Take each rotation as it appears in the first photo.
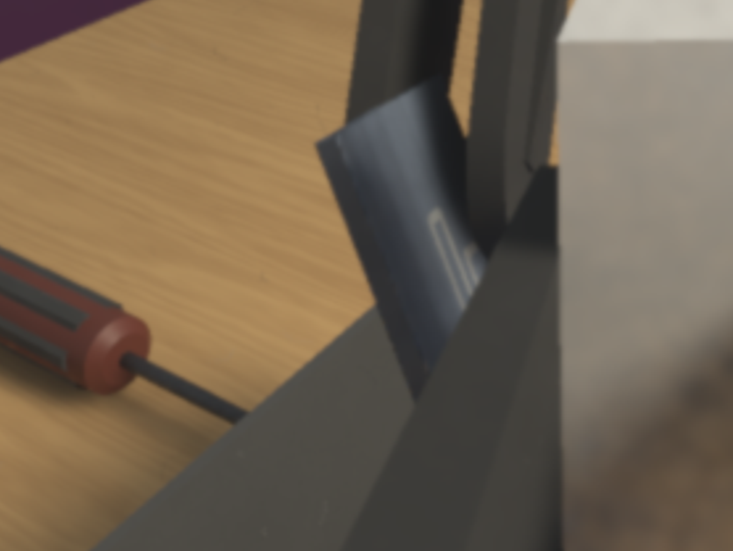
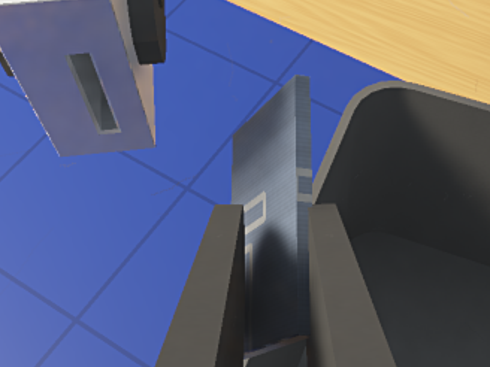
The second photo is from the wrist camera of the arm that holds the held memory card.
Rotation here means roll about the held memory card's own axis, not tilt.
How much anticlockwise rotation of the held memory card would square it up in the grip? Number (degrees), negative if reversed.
-22
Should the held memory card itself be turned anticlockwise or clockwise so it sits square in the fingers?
clockwise
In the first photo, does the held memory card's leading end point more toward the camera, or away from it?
toward
